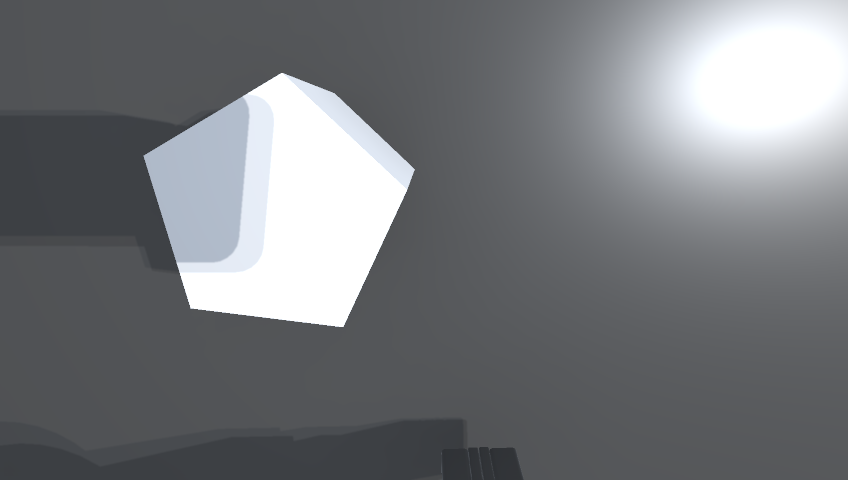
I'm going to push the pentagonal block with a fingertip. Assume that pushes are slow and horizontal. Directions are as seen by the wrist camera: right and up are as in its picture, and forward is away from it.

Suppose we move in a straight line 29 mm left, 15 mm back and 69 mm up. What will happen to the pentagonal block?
It slides, and turns counterclockwise by about 15° (seen from above).
